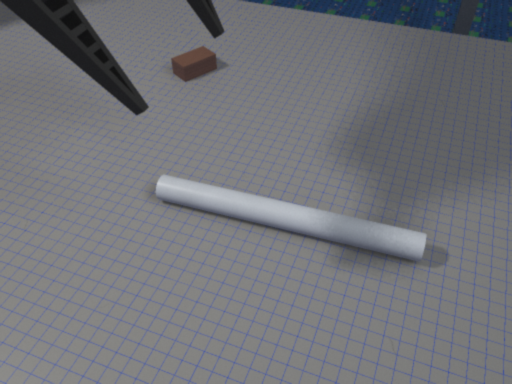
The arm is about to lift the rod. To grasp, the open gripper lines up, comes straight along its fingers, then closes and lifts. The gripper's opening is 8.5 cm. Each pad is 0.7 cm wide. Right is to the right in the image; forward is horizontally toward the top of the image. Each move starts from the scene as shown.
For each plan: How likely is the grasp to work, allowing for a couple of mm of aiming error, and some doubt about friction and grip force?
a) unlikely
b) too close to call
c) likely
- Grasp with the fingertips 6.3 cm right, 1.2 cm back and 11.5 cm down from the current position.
c
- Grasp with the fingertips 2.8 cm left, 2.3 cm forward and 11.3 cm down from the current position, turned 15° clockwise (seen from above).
b
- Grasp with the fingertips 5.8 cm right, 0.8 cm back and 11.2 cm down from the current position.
c
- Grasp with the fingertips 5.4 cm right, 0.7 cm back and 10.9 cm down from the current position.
c
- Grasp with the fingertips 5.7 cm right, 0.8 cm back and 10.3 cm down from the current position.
a
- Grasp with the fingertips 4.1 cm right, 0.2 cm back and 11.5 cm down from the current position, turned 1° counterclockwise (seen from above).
c
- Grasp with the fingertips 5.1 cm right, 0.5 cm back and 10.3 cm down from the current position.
a
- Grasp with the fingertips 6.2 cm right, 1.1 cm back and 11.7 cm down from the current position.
c
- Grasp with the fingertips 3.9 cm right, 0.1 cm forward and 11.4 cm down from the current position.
c
